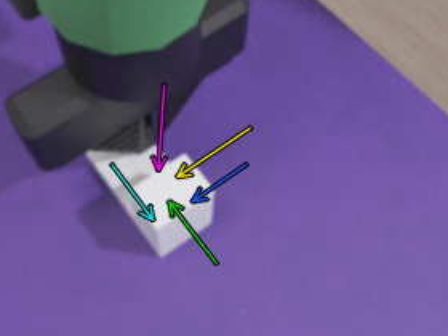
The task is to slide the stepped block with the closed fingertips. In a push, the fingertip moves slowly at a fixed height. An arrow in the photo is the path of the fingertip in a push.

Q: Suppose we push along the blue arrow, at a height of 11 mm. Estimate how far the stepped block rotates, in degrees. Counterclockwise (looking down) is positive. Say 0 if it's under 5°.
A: -29
